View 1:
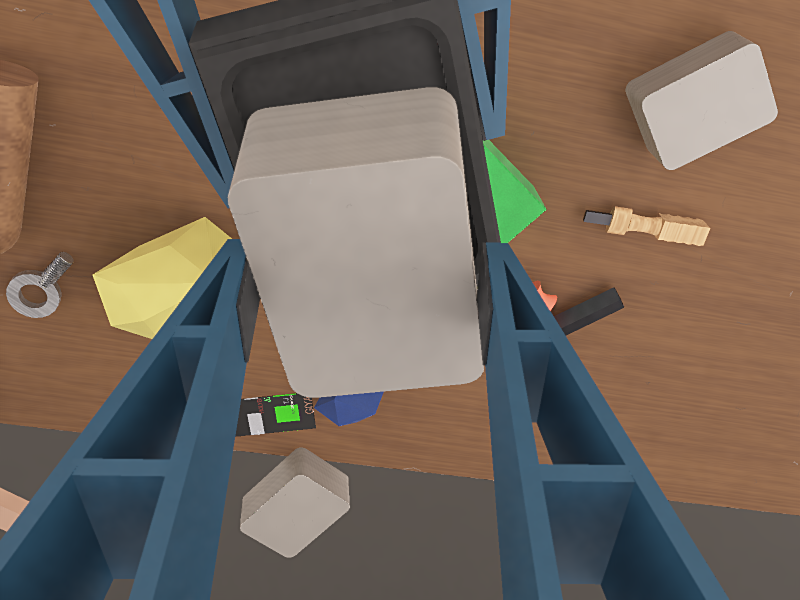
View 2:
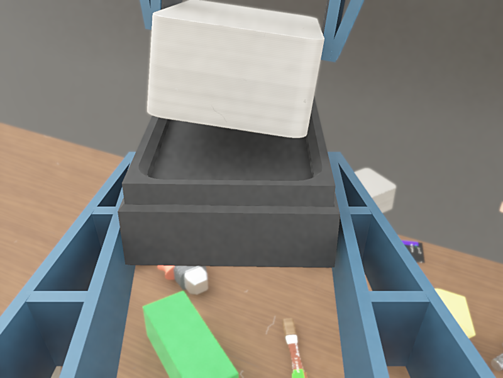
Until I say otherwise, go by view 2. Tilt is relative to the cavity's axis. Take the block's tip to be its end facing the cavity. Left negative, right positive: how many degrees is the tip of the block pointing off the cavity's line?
-8°
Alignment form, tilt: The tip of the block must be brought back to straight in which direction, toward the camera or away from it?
The tip must be brought back 7° away from the camera.
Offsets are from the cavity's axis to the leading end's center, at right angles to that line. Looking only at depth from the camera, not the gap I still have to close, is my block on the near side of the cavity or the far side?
It's on the far side.
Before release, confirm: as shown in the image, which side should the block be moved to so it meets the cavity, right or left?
Left
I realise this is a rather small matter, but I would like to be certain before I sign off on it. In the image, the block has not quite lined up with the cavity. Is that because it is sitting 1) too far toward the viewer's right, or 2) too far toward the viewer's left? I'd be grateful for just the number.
1
